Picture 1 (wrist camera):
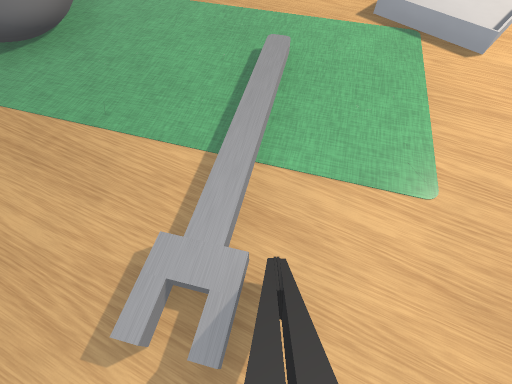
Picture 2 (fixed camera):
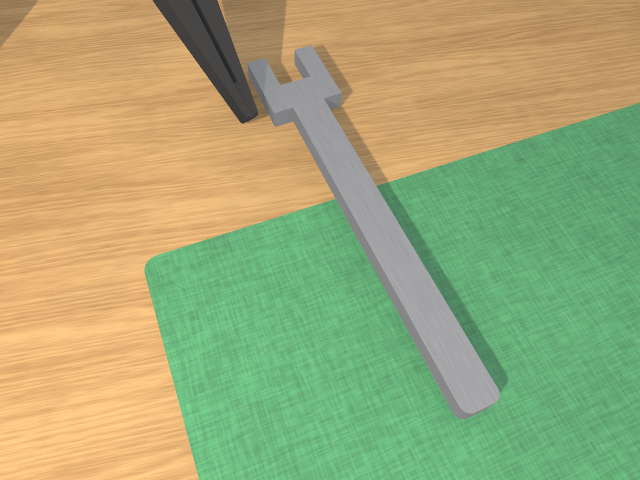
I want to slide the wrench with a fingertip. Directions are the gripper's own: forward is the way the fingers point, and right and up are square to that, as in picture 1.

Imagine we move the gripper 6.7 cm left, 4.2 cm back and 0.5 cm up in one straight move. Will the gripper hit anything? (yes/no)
yes

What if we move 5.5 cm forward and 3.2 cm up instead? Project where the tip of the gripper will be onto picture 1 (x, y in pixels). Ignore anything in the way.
(273, 179)

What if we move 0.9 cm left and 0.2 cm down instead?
(259, 272)

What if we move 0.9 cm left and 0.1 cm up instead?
(257, 268)
